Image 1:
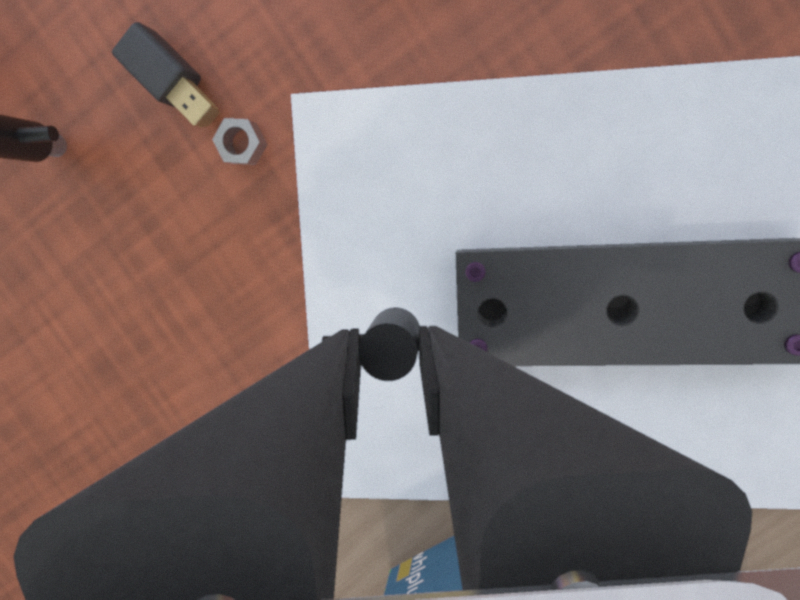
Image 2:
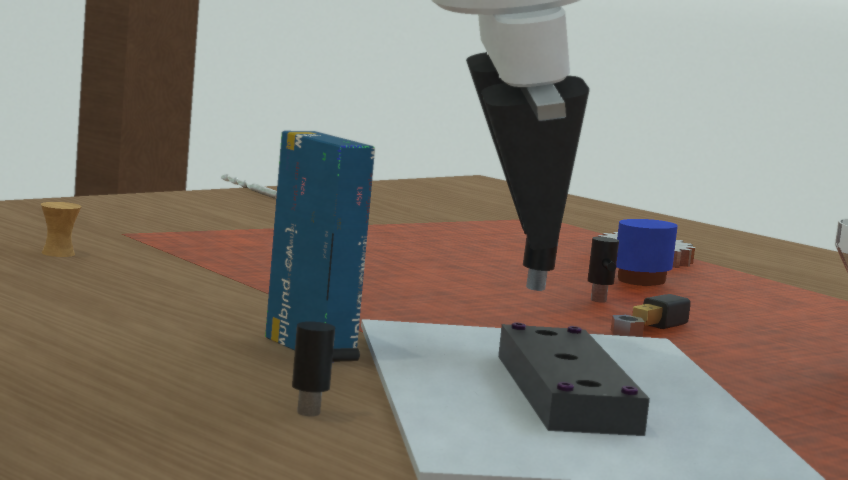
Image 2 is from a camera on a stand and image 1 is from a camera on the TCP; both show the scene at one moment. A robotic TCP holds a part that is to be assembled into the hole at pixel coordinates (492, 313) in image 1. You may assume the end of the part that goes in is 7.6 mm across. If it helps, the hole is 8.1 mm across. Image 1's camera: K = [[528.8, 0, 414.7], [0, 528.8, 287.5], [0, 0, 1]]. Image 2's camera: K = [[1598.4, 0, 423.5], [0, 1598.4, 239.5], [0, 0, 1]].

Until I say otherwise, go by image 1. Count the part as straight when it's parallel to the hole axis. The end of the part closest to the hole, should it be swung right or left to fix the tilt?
It should be swung right.
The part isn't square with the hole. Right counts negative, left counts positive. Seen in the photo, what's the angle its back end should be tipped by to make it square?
4.4°
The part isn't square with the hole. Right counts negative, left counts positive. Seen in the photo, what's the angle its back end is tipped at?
-4.4°
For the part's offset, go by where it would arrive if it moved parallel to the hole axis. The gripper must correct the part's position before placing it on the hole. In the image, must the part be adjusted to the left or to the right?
To the right
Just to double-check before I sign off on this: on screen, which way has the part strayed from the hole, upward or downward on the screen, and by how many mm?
Downward, 1.6 mm
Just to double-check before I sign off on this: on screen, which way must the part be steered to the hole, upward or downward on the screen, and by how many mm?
Upward, 1.6 mm
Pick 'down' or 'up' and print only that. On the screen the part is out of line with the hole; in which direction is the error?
down
